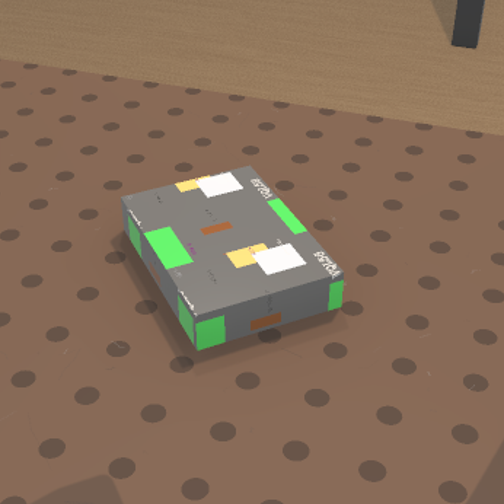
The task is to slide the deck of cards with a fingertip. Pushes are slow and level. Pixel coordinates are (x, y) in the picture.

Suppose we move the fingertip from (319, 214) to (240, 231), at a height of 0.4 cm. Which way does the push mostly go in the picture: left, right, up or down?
left

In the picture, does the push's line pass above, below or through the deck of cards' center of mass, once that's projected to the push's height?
Above it

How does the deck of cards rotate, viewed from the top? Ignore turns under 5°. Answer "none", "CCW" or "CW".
CCW
